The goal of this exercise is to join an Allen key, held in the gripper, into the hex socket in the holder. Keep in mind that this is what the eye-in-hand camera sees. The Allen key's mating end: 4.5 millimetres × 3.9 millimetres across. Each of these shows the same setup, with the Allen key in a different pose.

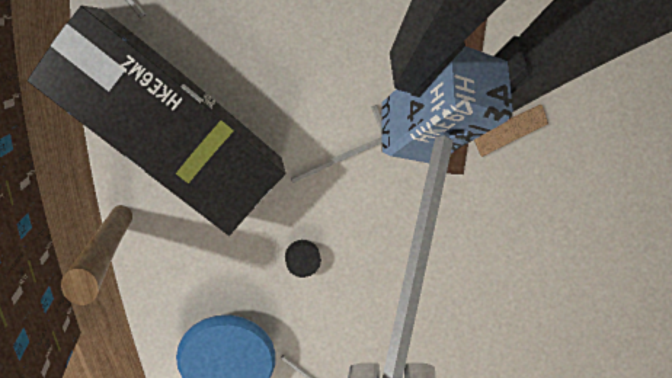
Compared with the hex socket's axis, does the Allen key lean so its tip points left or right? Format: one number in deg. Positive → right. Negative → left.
+12.7

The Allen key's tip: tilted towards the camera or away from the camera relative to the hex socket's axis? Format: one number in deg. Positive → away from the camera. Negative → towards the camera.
+3.9

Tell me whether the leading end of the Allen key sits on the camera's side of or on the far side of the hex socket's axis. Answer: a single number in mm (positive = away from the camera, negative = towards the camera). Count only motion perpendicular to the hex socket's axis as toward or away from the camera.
-3.3

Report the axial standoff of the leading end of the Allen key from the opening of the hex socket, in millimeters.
2.9

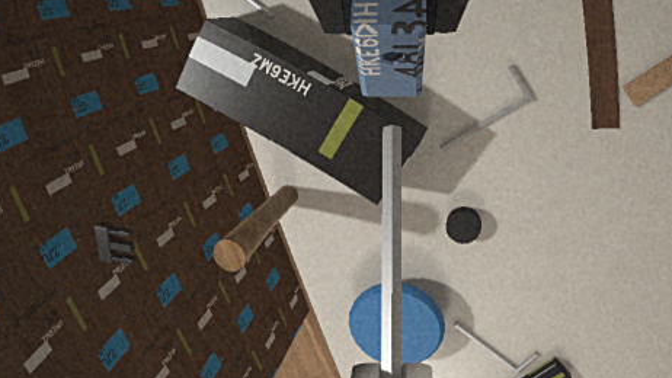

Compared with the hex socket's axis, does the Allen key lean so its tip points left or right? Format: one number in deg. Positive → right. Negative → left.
0.0

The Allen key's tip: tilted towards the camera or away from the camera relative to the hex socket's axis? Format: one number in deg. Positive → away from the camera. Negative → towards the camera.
0.0

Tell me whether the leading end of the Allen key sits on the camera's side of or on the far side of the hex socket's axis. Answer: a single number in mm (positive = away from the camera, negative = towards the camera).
0.0

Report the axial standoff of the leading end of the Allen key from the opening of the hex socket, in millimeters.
17.8

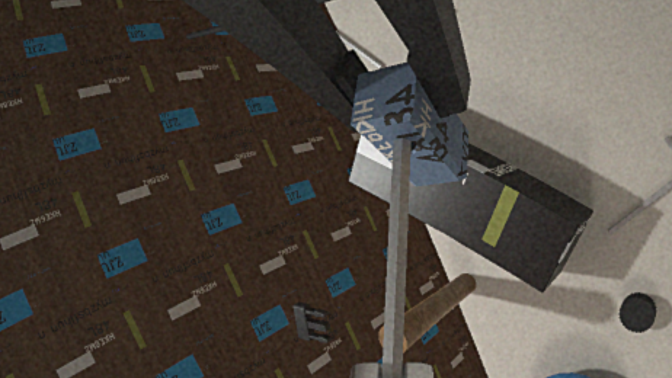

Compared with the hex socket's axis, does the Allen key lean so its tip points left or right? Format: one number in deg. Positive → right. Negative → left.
-2.3

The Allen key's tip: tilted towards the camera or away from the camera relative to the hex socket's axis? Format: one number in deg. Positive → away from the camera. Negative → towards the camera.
-0.4

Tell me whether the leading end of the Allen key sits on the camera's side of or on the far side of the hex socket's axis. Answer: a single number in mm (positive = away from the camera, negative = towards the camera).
-2.8

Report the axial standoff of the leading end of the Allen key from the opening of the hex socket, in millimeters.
0.2

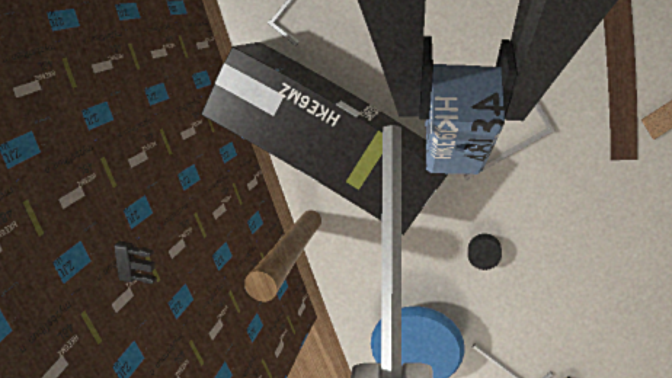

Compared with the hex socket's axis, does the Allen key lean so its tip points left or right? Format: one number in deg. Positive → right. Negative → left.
0.0

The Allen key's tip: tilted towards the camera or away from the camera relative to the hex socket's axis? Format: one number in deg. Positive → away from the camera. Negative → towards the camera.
0.0

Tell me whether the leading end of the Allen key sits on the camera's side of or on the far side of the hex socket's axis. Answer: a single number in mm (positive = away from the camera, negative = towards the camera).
-12.2

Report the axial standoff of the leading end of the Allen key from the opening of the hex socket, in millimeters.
0.1

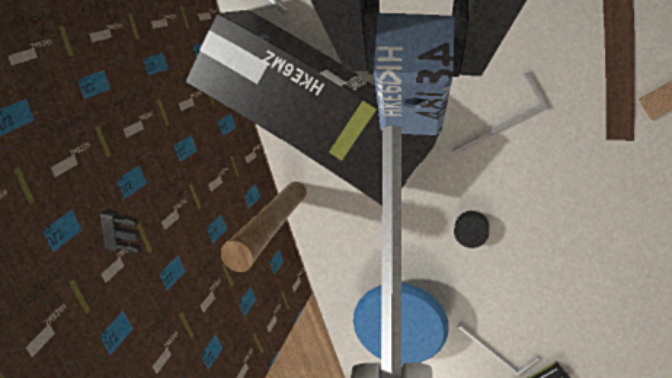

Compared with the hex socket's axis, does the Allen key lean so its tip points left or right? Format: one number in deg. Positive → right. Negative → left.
-2.1

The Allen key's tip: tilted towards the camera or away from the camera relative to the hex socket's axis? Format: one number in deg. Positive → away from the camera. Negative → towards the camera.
+2.3

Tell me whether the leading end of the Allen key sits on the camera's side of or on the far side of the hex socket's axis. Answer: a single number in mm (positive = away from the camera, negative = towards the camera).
0.0

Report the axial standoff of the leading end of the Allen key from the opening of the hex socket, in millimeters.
6.2
